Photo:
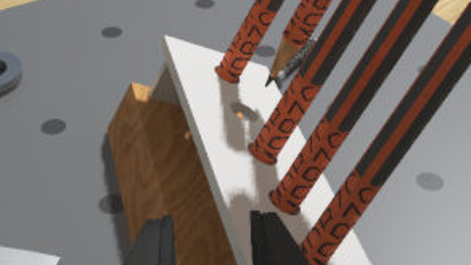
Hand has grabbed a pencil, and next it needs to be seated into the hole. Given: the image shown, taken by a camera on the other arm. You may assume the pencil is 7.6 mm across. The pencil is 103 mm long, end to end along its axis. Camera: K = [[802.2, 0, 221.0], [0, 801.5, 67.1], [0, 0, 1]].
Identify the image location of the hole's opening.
(243, 111)

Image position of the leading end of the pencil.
(265, 86)

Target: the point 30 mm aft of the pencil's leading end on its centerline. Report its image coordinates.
(313, 6)

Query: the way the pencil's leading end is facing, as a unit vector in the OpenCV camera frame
[-0.42, 0.78, 0.47]

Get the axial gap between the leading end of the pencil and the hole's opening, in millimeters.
6.6 mm

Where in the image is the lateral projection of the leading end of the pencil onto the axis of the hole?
(254, 94)

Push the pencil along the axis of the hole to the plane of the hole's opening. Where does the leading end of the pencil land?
(255, 103)

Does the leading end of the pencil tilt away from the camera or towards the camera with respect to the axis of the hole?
away

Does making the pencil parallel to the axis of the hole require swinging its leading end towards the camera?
yes

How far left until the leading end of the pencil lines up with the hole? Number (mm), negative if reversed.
1.8

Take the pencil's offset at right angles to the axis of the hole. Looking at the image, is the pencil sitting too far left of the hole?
No

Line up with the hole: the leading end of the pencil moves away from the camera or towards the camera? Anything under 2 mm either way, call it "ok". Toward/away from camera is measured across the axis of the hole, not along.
towards

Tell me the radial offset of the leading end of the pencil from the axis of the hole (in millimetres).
9.3 mm
